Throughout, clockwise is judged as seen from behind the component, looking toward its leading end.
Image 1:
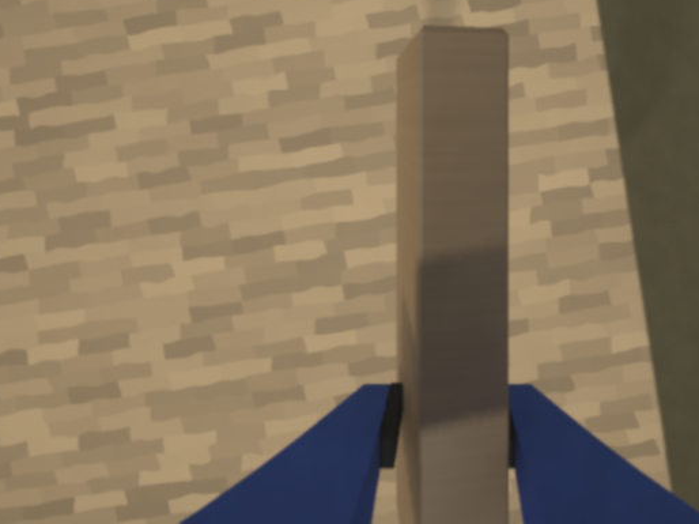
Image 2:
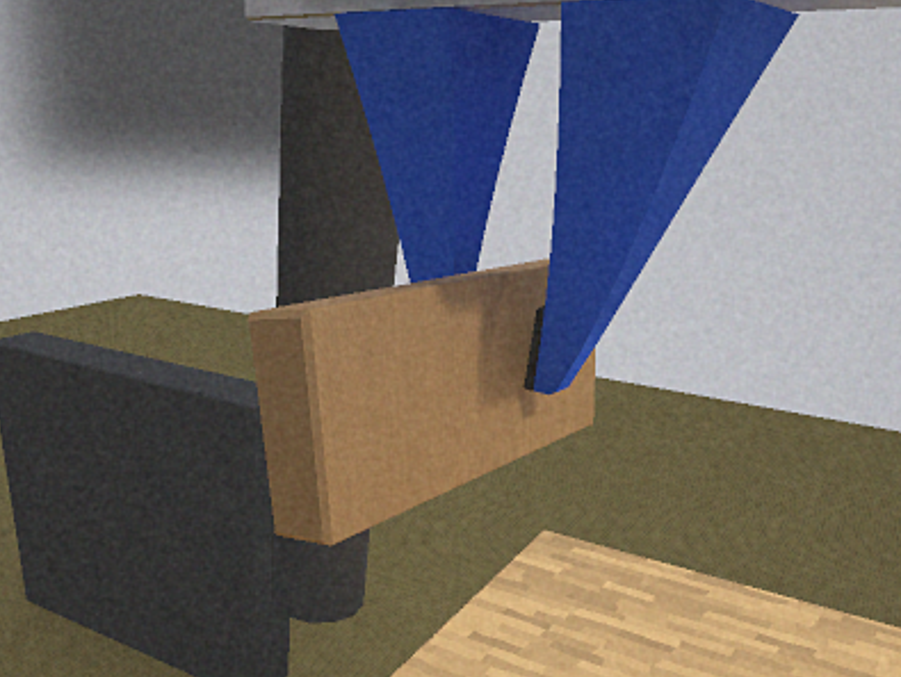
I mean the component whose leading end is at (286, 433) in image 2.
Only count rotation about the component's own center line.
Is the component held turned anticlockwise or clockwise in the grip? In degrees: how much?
Clockwise, 11°
